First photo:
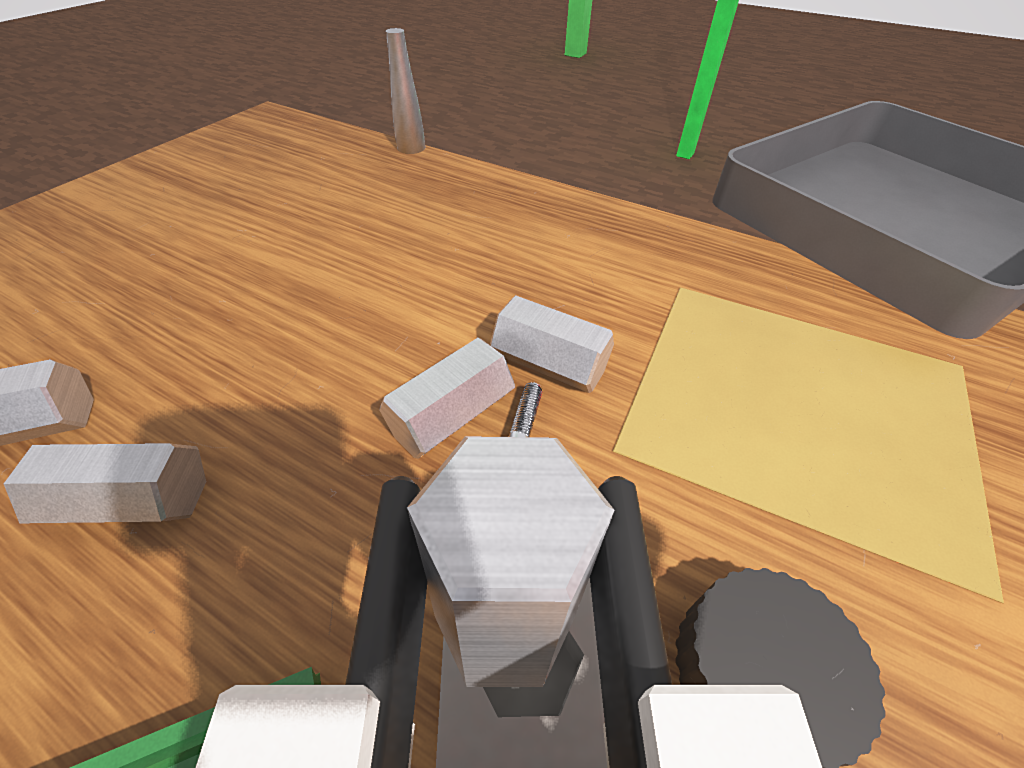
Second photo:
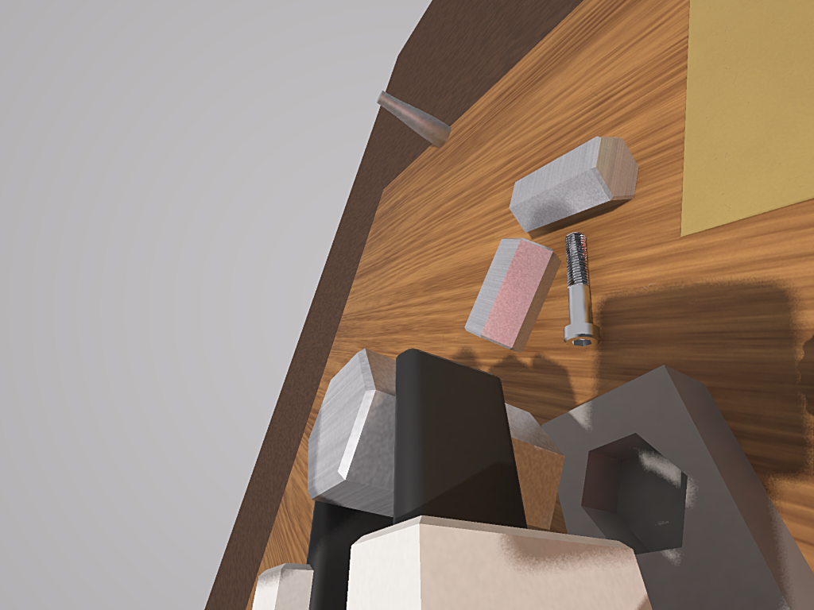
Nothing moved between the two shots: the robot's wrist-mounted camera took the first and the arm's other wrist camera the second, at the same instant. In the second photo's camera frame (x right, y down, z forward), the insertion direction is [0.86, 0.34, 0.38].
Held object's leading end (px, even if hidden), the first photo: (504, 619)
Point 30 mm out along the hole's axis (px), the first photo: (531, 623)
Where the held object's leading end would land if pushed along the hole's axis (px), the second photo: (609, 496)
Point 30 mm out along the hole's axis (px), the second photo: (544, 471)
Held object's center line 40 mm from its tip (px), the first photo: (510, 529)
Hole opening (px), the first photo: (526, 656)
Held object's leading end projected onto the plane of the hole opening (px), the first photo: (504, 654)
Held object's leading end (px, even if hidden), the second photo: (518, 475)

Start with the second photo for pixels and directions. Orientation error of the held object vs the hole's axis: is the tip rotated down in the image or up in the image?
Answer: Down

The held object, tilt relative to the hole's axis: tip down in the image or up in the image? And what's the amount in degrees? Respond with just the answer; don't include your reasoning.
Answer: Down, 3°

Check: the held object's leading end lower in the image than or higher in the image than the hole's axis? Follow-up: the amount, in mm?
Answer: Lower, 2.0 mm
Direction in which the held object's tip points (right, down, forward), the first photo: [-0.03, 0.68, 0.73]
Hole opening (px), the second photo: (628, 492)

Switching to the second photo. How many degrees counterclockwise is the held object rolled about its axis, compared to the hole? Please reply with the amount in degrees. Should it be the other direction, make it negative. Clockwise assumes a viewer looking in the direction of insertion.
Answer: -1

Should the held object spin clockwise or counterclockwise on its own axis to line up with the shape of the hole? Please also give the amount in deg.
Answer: Counterclockwise, 1°

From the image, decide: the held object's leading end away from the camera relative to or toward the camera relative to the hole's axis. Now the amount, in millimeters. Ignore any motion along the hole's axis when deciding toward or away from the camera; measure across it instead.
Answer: Away, 5.3 mm

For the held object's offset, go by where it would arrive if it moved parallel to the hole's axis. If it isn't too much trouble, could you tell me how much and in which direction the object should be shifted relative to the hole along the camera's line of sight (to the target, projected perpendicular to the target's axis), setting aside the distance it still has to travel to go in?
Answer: 5.3 mm toward the camera

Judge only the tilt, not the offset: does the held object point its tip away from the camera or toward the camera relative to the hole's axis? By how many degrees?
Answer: 0°

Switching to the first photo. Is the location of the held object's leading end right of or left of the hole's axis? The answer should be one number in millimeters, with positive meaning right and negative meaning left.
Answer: -5.7

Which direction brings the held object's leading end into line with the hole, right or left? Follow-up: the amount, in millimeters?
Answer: Right, 5.7 mm
